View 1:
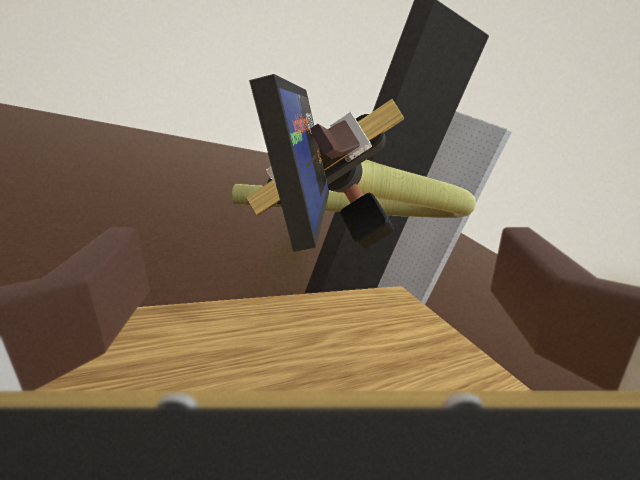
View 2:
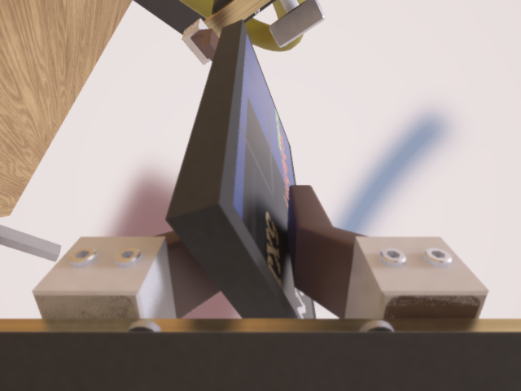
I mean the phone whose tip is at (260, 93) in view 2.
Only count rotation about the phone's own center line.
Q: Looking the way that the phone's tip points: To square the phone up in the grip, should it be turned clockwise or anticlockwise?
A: Clockwise

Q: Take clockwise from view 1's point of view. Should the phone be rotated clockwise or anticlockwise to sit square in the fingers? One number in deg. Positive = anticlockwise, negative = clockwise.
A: 21

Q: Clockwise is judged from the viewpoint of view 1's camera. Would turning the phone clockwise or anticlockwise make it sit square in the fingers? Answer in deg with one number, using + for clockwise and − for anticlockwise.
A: -21

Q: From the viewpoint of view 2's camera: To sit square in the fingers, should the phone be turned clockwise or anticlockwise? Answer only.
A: Clockwise
